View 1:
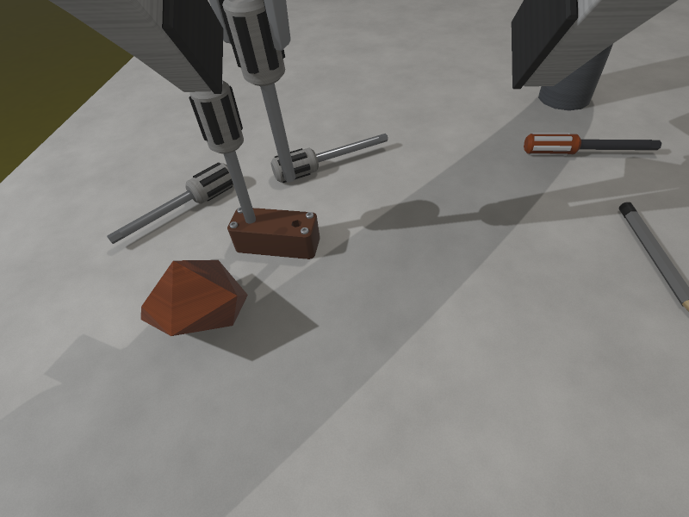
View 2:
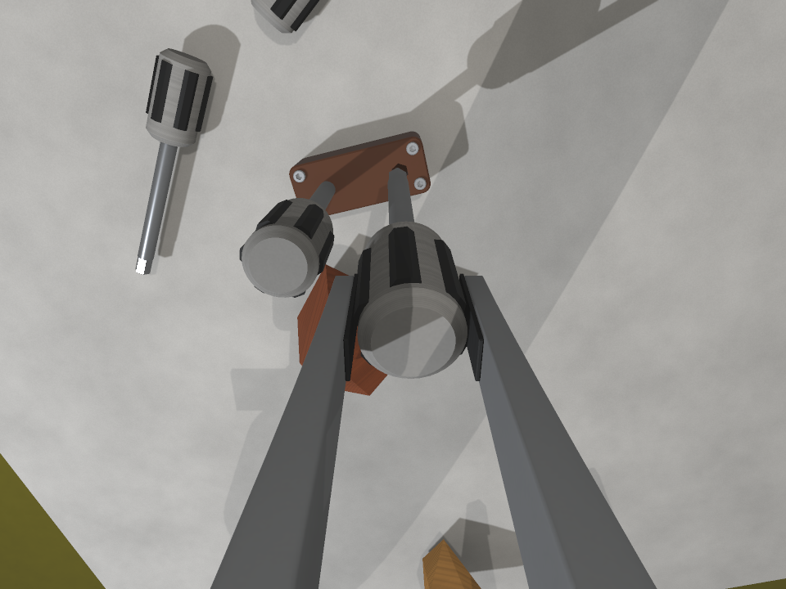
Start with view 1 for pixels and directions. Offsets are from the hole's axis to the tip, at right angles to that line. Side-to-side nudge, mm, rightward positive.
-1.9 mm
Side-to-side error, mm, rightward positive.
1.9 mm
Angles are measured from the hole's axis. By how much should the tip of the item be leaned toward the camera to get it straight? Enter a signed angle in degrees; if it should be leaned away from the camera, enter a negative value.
6°
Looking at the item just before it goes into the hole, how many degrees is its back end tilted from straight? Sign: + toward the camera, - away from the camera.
+6°
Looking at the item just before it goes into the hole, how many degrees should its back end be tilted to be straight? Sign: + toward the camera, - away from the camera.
-6°
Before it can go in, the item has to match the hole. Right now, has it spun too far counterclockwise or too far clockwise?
clockwise
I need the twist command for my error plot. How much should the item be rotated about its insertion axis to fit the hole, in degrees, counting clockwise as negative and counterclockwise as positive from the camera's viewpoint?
14°
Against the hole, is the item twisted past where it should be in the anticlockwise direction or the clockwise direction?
clockwise
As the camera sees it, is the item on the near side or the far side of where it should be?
the far side
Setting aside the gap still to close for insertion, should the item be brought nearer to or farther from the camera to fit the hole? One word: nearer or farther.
nearer
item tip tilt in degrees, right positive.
2
